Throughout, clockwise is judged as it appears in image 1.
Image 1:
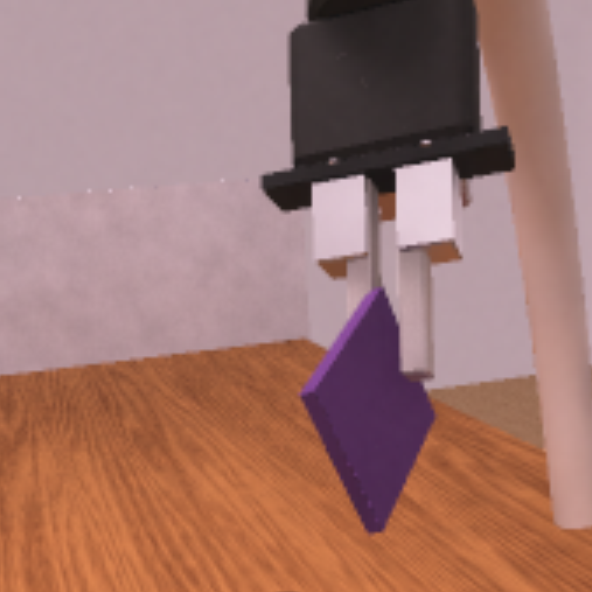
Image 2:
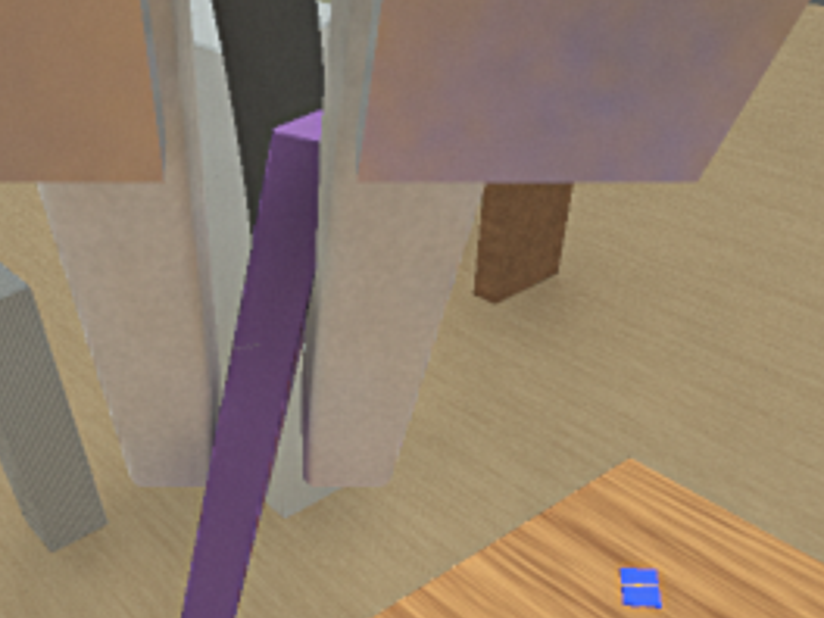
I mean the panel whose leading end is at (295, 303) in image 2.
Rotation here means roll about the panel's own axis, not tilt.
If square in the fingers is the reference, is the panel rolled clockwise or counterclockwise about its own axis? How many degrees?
Counterclockwise, 12 degrees
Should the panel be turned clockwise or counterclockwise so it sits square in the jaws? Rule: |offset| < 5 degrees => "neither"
Clockwise
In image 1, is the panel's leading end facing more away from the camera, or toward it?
Toward
